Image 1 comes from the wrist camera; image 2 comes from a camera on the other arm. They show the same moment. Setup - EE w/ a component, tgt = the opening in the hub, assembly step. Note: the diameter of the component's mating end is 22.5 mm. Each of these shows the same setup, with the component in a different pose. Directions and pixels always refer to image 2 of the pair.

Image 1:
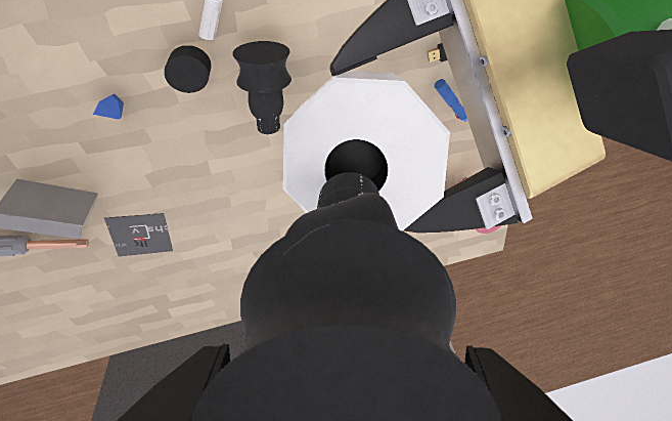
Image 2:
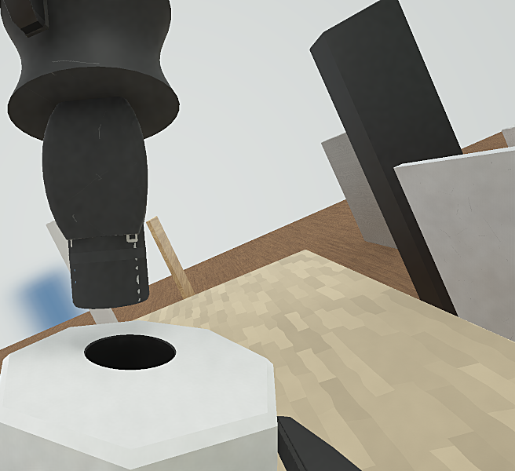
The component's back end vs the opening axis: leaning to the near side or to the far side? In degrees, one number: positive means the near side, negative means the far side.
-2
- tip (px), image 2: (111, 300)
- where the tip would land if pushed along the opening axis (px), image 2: (111, 343)

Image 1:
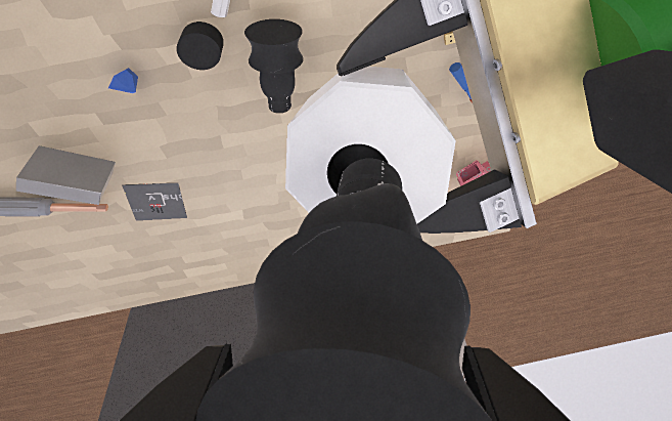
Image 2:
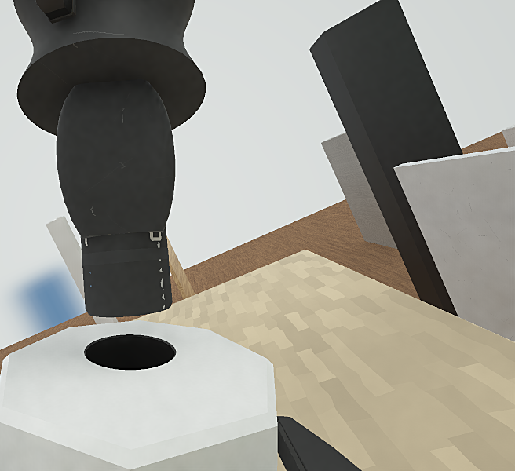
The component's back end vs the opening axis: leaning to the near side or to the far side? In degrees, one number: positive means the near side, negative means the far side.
-4
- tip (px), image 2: (129, 308)
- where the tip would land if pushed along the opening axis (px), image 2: (129, 357)

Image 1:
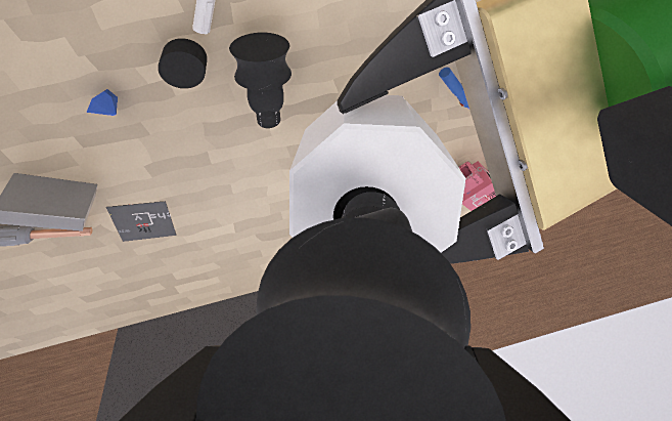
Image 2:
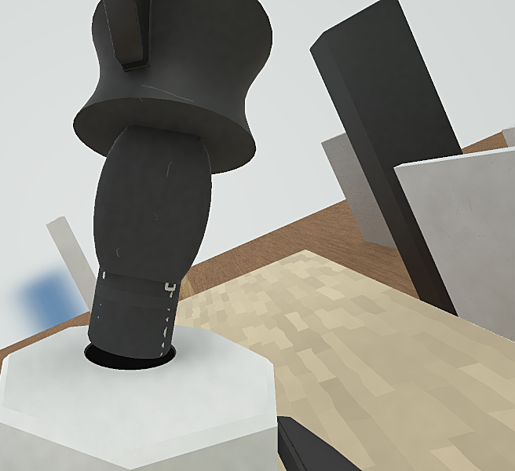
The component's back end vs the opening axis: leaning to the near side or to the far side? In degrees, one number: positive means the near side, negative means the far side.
-3
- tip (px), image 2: (128, 343)
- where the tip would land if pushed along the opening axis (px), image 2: (128, 352)
